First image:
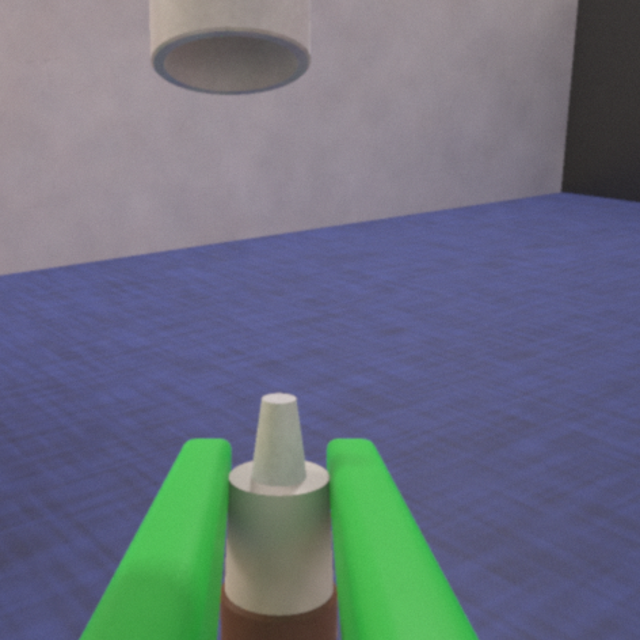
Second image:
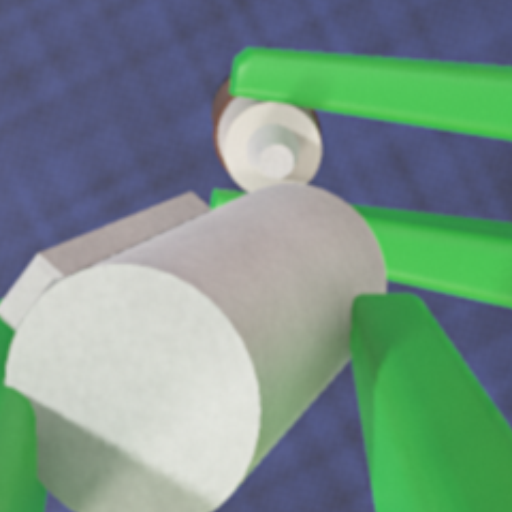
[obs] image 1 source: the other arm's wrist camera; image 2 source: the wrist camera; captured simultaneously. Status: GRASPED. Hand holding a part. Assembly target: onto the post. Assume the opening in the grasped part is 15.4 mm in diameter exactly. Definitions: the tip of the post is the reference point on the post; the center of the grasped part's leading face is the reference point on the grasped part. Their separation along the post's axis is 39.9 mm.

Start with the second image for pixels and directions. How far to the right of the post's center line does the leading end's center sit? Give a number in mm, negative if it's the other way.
-0.4
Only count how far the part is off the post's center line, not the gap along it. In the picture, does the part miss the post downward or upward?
It misses downward in the picture.
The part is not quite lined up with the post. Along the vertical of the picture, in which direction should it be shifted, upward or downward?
Upward
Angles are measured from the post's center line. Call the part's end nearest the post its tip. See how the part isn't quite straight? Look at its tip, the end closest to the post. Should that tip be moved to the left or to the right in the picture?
Left
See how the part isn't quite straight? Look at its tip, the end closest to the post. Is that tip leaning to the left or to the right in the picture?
Right
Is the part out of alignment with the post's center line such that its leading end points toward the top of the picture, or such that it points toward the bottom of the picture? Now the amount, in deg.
1 degree down
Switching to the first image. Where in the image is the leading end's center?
(231, 65)
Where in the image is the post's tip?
(279, 398)
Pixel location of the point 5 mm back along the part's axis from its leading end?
(230, 24)
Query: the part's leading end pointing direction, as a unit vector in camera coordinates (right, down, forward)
[0.03, 0.99, -0.11]
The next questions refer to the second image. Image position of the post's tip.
(276, 161)
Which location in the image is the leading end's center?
(293, 277)
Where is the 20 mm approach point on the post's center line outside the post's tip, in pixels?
(286, 187)
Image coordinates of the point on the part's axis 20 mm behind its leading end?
(231, 323)
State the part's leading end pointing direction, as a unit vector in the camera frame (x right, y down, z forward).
[0.31, -0.07, 0.95]
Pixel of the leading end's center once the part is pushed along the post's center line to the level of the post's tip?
(273, 205)
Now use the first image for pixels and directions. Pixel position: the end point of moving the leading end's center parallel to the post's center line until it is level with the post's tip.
(235, 399)
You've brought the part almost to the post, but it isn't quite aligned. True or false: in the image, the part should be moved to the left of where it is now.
False
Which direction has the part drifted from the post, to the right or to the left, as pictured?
It has drifted to the left.
